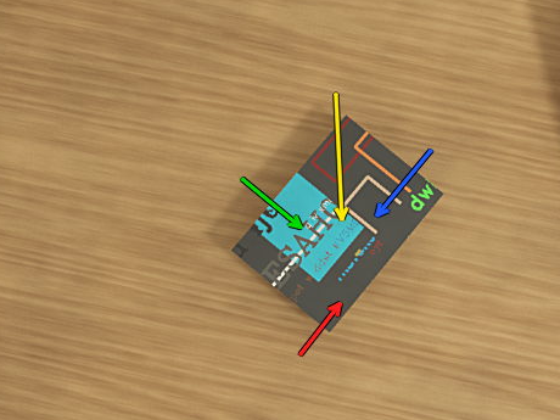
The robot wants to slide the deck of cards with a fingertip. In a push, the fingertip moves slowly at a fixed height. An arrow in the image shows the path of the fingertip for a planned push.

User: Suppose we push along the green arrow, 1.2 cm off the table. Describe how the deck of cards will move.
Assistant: It slides, and turns counterclockwise by about 20° (seen from above).
